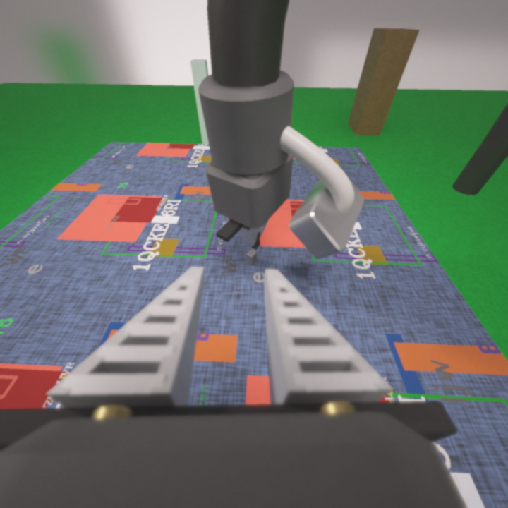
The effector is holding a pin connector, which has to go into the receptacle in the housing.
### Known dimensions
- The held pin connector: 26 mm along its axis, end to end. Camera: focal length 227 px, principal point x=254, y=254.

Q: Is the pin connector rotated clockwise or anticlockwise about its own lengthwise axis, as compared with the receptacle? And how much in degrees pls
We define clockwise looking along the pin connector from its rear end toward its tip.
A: Can't tell exactly from this view: probably between 10.0° clockwise and 54.0° anticlockwise. A closer look or another angle would help.

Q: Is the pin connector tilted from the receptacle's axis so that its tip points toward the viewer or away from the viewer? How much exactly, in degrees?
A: Hard to tell from this view: somewhere between 5.0° toward and 23.0° away. A closer look or another angle would help.

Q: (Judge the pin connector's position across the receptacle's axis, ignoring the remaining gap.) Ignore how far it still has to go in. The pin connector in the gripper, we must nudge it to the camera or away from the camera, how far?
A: Away from the camera, 4 mm.

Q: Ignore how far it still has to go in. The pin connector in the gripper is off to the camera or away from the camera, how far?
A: To the camera, 4 mm.

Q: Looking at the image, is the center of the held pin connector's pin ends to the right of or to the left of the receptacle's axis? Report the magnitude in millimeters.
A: 5 mm right

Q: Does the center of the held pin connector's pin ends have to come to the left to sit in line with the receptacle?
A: yes
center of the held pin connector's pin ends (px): x=256, y=249
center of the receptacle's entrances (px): x=251, y=252
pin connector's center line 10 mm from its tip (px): x=255, y=243
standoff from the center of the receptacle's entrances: 9 mm
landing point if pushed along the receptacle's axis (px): x=256, y=254
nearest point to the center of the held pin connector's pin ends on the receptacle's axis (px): x=251, y=247
